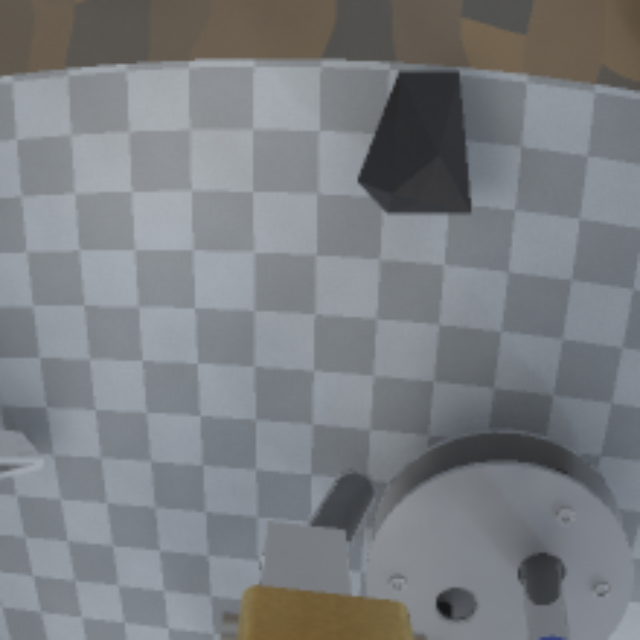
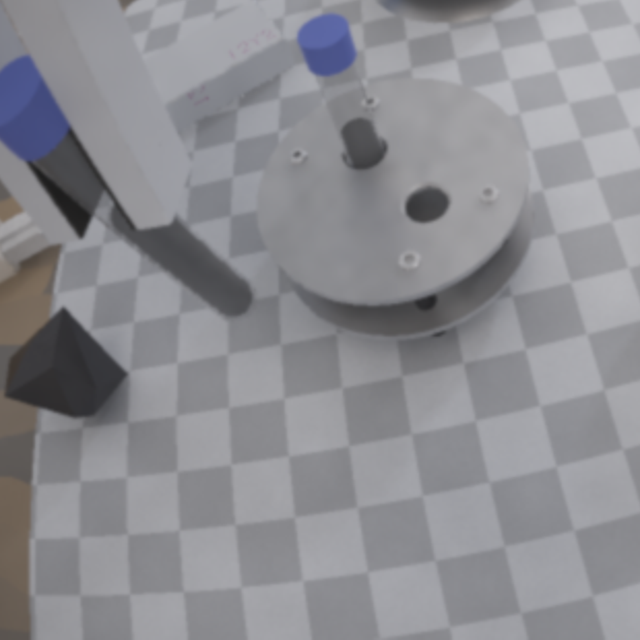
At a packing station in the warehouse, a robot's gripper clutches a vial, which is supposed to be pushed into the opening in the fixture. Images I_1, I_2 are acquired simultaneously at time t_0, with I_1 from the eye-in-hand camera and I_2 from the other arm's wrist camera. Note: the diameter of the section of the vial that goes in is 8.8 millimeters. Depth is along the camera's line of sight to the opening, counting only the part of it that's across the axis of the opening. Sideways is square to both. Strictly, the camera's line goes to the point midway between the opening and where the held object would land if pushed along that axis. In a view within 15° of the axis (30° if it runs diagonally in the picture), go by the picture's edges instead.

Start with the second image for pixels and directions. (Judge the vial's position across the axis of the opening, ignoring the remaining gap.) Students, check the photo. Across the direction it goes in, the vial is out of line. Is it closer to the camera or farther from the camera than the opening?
Closer
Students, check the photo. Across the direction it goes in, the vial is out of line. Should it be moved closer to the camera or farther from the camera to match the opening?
Farther
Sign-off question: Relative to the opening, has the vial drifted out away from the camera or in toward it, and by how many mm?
In toward the camera, 10.6 mm
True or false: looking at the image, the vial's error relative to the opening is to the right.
False
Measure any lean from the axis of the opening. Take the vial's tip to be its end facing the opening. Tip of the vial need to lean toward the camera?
Yes
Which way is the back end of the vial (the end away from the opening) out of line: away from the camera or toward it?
Toward it
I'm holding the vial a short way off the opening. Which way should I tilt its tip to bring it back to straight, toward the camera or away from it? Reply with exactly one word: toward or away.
toward
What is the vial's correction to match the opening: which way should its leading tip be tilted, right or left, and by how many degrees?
Left, 7 degrees
